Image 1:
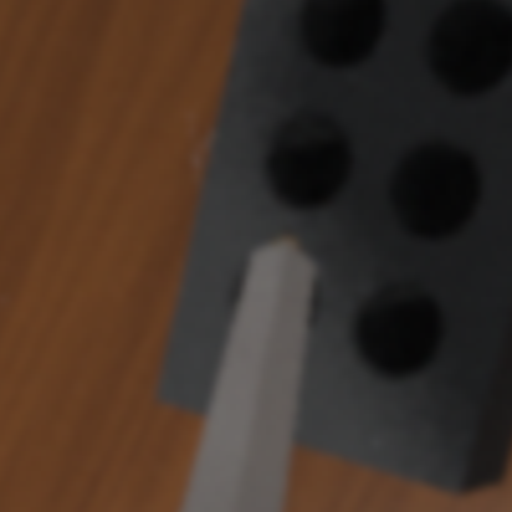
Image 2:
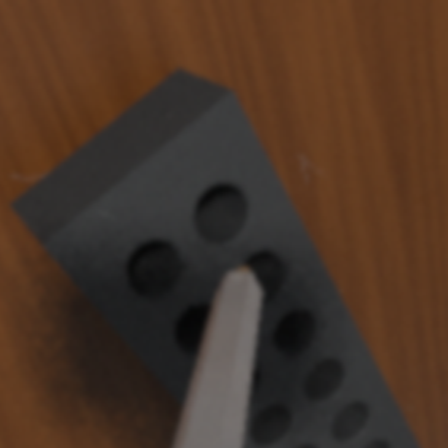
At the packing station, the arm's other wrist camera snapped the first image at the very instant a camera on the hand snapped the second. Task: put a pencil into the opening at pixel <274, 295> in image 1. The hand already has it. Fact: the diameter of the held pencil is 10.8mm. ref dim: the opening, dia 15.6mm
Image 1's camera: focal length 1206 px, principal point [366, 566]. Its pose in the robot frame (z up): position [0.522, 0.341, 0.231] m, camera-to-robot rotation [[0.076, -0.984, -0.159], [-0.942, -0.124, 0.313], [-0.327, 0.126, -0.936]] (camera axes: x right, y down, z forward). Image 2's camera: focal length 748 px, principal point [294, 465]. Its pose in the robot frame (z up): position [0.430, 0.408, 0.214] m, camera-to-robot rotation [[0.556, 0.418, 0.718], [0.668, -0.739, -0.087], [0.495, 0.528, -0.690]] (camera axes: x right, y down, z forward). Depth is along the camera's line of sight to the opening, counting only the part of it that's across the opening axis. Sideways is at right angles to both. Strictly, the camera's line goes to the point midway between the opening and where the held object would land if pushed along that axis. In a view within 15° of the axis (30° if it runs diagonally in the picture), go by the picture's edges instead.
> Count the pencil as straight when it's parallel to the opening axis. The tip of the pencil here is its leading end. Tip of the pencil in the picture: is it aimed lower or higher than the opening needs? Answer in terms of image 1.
higher

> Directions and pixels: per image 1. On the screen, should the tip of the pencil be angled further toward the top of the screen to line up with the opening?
No

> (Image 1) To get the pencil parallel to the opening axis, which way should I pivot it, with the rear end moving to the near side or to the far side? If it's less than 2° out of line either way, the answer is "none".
far side

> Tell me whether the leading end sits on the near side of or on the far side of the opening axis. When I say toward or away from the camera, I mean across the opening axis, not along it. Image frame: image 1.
near side

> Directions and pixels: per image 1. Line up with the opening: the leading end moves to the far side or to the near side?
far side

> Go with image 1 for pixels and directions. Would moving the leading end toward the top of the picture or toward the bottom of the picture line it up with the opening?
down
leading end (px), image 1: [288, 237]
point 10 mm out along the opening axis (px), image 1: [250, 290]
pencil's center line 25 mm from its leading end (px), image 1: [278, 288]
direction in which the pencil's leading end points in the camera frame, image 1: [0.01, -0.53, 0.85]
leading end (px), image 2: [244, 266]
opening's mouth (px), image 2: [223, 215]
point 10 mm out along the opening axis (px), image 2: [240, 227]
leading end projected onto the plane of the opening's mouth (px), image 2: [228, 254]
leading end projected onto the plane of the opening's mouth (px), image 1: [311, 244]
